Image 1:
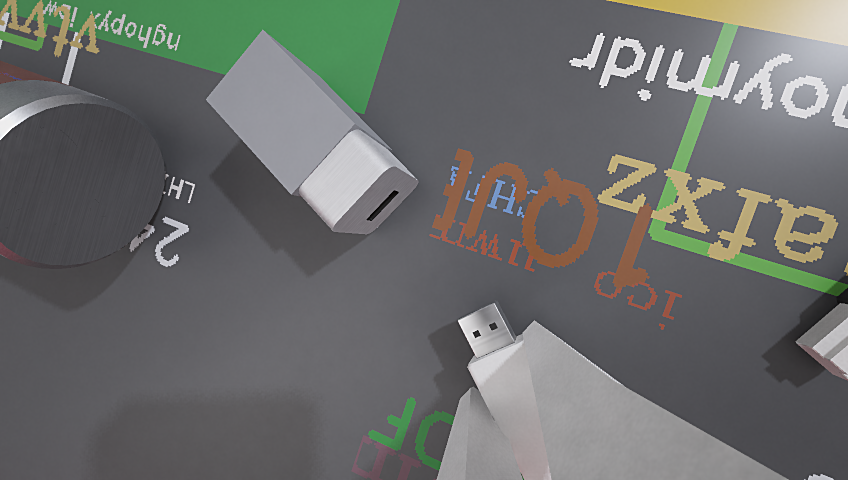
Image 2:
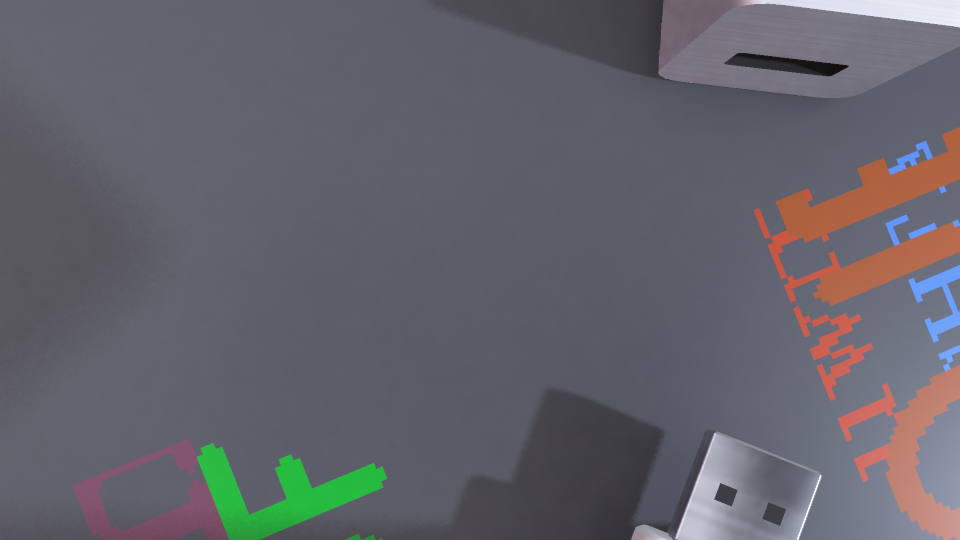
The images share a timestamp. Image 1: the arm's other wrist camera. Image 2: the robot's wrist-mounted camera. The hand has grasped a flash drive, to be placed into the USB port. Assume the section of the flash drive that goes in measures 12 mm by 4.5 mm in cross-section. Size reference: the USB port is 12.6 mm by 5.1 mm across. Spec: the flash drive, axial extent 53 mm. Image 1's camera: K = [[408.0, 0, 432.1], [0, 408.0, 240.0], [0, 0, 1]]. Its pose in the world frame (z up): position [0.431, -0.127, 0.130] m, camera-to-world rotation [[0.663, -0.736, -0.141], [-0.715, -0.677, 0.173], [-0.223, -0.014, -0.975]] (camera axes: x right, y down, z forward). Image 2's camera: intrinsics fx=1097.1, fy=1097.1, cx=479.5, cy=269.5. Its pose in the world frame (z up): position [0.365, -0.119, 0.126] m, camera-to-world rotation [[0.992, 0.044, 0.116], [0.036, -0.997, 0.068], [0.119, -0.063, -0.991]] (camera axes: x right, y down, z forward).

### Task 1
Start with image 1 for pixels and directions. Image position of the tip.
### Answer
(477, 309)

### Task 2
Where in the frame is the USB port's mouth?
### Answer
(382, 205)

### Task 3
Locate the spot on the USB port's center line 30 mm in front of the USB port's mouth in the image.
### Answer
(450, 277)

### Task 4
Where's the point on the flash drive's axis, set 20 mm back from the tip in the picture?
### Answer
(510, 374)

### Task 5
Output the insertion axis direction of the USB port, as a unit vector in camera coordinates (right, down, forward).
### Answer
[-0.68, -0.71, 0.17]

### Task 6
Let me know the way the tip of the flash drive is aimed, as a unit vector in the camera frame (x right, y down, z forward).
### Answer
[-0.45, -0.89, 0.10]

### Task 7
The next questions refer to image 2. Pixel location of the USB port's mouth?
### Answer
(785, 64)

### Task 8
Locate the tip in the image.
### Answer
(763, 450)

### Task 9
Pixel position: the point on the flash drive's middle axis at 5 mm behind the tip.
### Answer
(747, 495)

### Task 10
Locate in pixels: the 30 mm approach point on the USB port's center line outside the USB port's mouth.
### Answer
(767, 338)

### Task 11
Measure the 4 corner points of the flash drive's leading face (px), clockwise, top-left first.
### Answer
(705, 428), (714, 430), (824, 473), (810, 469)

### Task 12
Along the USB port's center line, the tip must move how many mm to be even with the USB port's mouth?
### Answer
42 mm

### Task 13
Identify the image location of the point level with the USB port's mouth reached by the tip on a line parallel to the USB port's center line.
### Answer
(789, 59)

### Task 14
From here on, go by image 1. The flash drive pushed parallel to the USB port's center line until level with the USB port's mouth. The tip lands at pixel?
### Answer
(379, 206)

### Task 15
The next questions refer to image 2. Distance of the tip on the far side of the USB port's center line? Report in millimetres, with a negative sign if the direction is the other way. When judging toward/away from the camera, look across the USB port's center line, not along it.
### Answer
-2

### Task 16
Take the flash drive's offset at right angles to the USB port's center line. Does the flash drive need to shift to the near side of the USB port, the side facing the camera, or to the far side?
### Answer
far

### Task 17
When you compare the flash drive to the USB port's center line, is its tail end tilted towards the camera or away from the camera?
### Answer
Towards

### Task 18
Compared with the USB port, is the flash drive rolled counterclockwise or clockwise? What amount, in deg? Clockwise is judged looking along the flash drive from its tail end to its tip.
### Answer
Counterclockwise, 7°

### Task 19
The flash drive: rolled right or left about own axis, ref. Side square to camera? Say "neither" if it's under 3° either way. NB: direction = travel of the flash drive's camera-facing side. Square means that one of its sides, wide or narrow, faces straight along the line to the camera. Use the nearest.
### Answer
Right

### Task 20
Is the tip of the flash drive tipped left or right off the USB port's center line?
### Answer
Right

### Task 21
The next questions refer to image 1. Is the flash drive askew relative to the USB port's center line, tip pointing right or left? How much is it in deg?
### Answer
Right, 16°
